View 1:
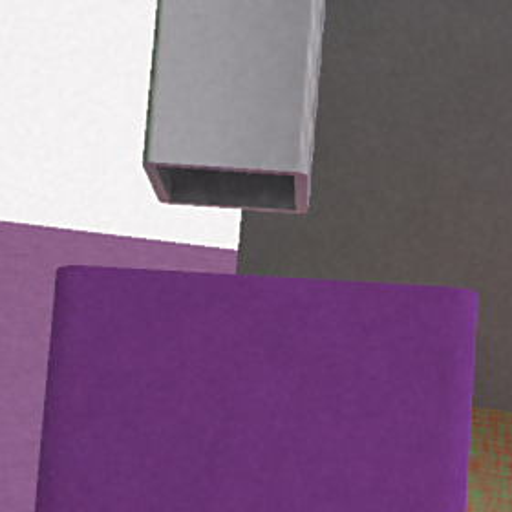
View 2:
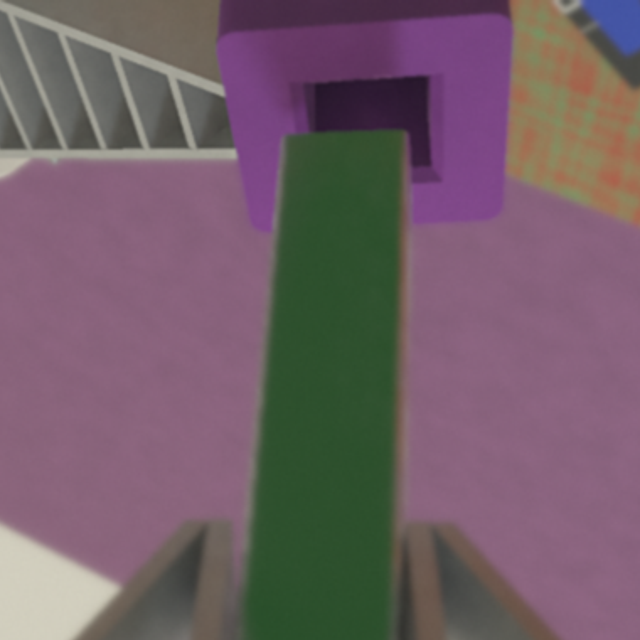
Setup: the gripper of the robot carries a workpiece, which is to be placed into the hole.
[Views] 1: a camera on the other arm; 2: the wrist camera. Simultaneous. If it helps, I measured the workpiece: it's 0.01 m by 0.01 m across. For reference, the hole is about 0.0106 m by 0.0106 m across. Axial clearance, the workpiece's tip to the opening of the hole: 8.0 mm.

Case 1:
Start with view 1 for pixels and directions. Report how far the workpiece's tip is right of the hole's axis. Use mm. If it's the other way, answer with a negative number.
-3.3

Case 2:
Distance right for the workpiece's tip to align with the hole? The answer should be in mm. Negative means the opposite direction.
3.3
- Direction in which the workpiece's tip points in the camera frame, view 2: [0.06, -0.85, 0.52]

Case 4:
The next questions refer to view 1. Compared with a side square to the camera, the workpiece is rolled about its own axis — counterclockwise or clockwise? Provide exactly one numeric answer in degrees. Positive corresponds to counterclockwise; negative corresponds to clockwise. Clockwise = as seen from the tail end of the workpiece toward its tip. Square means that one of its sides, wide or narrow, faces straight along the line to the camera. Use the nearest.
-4.9
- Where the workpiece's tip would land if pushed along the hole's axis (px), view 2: (348, 107)
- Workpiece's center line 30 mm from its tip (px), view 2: (330, 505)
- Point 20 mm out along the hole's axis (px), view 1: (293, 20)

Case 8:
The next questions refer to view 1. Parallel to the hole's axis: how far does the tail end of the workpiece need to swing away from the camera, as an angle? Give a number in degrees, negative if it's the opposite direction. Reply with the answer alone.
2.9

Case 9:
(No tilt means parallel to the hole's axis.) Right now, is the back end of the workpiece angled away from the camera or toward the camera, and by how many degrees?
Toward the camera, 2.9 degrees
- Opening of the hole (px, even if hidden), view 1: (271, 321)

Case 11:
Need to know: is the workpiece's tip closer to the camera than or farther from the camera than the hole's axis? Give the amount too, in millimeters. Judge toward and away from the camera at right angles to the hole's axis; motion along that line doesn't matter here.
Closer, 1.4 mm
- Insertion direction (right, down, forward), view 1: [-0.07, 0.99, -0.10]
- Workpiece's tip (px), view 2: (348, 177)
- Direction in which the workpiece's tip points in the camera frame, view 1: [-0.09, 0.99, -0.05]
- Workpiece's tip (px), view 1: (228, 189)

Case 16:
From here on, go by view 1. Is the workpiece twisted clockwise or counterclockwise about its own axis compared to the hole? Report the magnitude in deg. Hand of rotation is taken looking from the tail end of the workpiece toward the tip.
Counterclockwise, 0.5°
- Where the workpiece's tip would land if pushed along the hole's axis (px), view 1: (219, 313)
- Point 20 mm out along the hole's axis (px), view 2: (373, 318)
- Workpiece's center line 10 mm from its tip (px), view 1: (242, 34)
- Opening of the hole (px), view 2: (369, 134)

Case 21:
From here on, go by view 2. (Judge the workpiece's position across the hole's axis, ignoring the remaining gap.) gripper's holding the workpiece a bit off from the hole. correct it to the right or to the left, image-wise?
to the right

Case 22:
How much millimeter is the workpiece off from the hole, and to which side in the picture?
1.8 mm to the left
